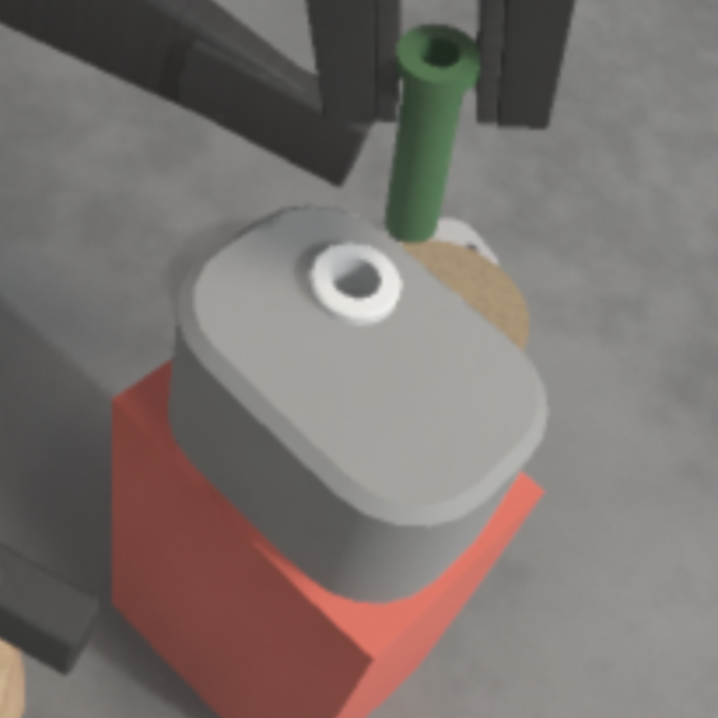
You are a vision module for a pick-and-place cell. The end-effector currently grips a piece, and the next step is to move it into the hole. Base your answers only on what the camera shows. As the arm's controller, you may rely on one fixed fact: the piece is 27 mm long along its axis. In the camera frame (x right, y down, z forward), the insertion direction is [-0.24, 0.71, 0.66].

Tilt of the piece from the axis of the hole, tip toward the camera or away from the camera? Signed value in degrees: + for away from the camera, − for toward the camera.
3
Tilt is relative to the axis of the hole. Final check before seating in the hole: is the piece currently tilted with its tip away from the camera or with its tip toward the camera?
It is tilted with its tip 3° away from the camera.
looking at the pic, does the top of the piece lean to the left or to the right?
left
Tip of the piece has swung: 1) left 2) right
2
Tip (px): (410, 222)
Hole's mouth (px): (356, 277)
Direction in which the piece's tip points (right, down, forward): [-0.13, 0.70, 0.70]
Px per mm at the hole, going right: 8.3
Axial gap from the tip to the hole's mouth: 12.3 mm
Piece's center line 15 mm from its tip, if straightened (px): (441, 132)
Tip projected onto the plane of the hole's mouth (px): (389, 285)
